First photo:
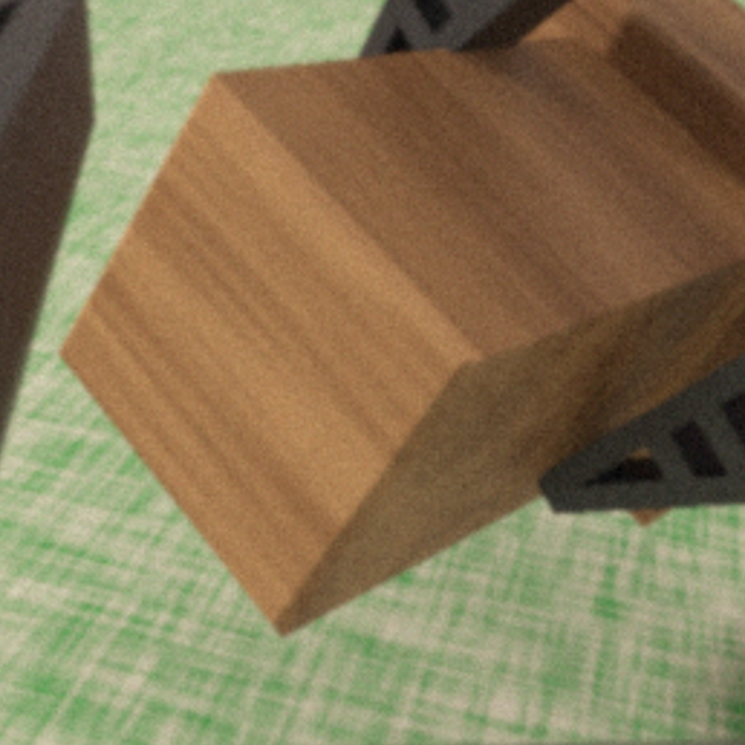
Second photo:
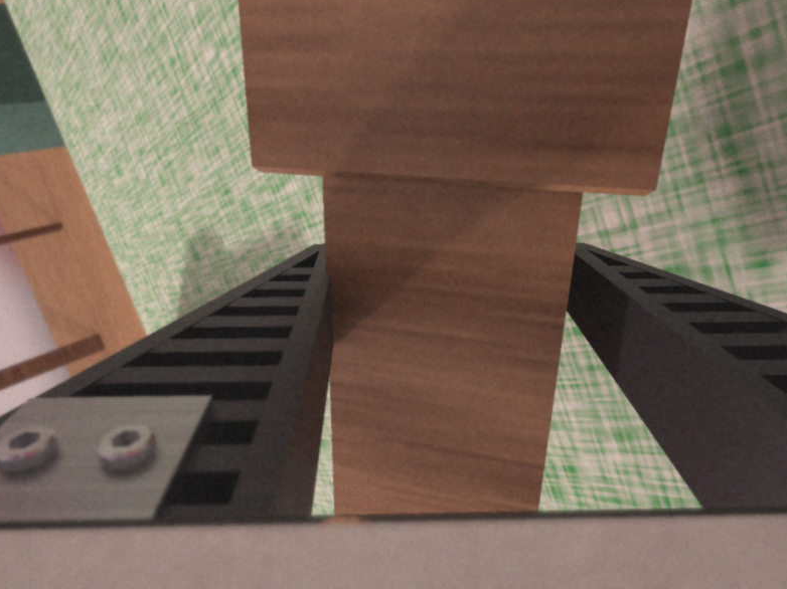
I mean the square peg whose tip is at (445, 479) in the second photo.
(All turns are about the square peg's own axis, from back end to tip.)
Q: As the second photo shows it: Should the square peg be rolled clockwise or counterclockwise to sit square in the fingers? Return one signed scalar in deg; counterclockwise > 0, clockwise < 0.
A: 17
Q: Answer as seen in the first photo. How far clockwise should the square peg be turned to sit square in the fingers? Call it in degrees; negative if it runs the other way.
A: 17
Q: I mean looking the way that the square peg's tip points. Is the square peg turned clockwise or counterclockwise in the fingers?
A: Clockwise
